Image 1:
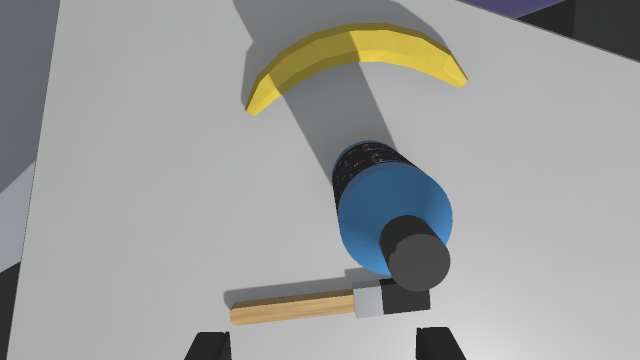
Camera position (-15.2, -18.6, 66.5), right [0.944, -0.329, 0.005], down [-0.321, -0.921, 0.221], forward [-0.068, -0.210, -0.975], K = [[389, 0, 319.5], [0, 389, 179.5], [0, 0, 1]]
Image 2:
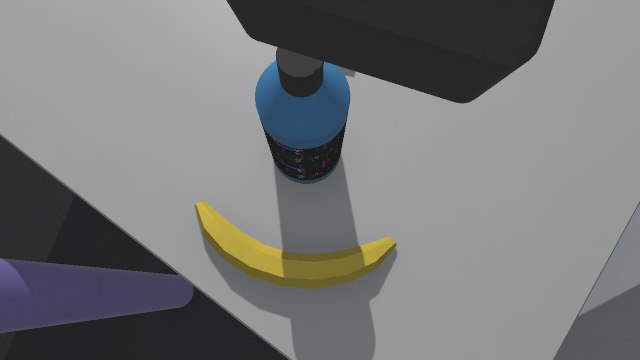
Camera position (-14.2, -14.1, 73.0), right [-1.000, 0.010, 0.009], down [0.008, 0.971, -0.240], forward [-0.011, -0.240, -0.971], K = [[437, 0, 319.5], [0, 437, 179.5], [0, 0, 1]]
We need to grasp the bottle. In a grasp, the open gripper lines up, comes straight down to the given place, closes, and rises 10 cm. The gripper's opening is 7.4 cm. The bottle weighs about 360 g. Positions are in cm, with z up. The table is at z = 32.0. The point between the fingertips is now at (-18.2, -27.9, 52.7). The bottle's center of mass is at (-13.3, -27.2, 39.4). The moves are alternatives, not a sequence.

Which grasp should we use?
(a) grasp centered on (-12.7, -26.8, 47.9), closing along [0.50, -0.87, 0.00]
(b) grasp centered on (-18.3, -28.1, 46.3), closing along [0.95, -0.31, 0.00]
(a)
